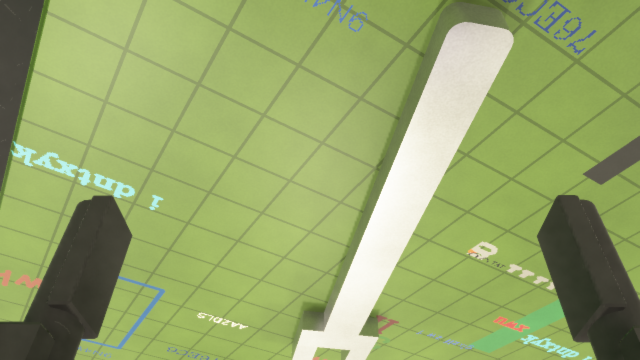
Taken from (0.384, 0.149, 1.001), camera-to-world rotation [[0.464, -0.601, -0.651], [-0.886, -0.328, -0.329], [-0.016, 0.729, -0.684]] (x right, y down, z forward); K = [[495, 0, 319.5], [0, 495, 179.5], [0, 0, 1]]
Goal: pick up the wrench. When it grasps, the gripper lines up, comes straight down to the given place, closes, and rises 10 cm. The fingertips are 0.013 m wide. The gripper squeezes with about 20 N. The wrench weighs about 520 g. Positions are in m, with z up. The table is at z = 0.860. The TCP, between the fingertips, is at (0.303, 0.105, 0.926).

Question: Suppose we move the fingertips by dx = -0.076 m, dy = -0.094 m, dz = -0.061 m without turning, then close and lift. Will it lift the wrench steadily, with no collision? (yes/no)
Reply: yes

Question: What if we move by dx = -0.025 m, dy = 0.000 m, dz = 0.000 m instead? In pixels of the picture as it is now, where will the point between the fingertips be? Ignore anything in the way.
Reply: (289, 265)

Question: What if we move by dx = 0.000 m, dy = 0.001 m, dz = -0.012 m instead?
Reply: (330, 178)

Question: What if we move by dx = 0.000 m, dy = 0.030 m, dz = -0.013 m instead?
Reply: (221, 133)

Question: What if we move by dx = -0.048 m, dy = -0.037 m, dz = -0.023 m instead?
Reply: (359, 270)

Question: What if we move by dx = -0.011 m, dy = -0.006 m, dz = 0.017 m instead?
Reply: (332, 304)

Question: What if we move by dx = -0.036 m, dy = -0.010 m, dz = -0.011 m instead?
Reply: (305, 261)

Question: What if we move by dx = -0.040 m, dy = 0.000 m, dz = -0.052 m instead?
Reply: (279, 166)
